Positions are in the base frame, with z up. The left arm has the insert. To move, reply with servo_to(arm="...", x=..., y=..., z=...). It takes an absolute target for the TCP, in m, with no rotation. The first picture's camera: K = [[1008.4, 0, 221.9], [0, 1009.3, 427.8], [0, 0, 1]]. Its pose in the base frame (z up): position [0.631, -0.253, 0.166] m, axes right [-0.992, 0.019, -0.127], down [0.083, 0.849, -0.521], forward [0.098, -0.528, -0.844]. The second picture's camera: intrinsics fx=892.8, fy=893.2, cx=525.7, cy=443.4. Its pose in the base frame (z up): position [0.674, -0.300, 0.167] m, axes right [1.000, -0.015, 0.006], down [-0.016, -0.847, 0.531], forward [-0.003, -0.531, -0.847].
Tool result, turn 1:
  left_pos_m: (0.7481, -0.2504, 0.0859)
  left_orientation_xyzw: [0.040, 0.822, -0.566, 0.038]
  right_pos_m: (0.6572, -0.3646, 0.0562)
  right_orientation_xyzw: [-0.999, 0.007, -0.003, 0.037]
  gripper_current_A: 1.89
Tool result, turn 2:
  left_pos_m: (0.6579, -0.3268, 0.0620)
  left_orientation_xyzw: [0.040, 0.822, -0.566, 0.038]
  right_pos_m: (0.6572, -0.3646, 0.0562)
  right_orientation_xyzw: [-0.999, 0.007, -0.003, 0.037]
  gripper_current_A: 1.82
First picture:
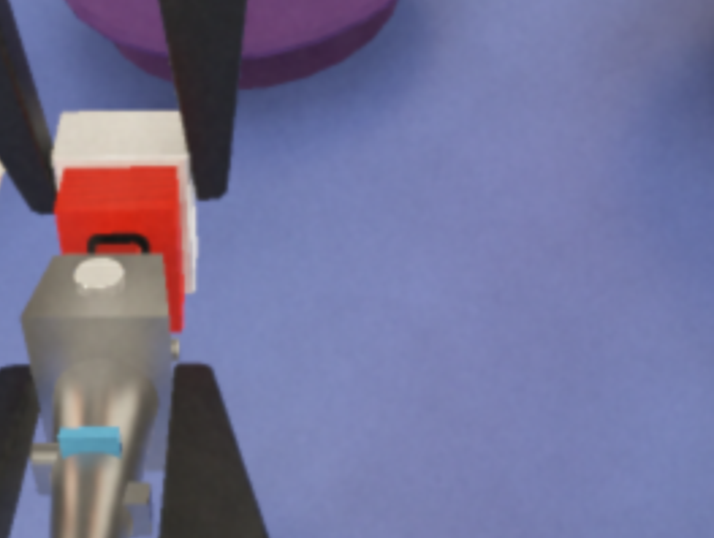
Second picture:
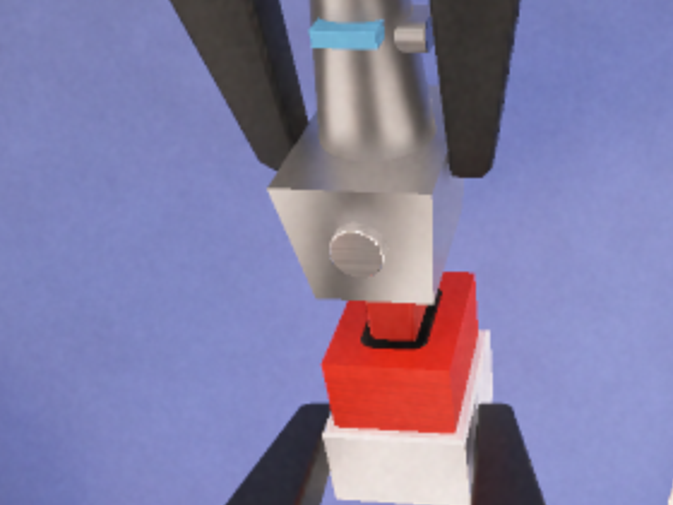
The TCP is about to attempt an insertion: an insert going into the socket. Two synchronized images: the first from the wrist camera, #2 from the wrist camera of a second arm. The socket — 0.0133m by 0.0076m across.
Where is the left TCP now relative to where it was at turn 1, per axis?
(-0.0902, -0.0764, -0.0239)
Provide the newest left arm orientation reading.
[0.040, 0.822, -0.566, 0.038]
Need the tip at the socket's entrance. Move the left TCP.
servo_to(arm="left", x=0.6579, y=-0.3269, z=0.0620)
